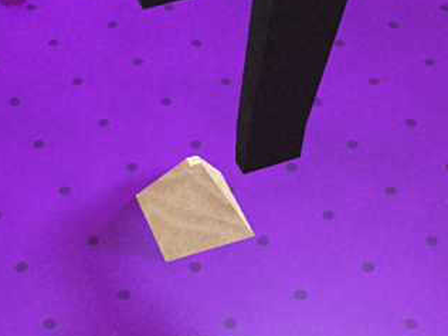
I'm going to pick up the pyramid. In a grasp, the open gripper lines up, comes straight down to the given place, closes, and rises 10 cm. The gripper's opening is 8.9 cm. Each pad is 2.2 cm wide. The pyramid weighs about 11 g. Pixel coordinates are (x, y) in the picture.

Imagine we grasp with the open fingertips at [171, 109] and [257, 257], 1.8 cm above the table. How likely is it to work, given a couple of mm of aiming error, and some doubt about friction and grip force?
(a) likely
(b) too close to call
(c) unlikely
b
